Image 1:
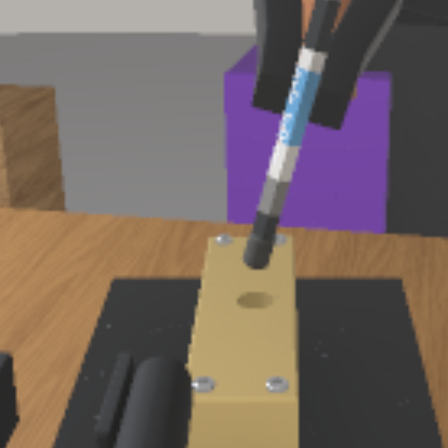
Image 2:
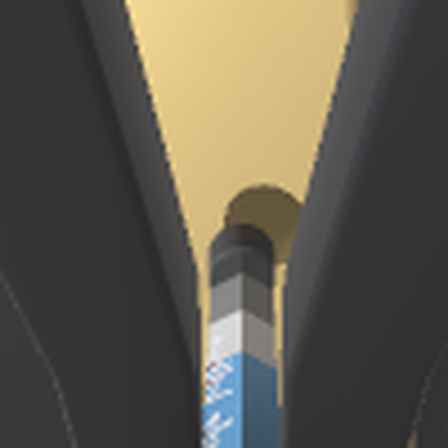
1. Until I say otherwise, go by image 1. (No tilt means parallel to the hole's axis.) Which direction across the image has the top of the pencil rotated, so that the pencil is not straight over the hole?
Right
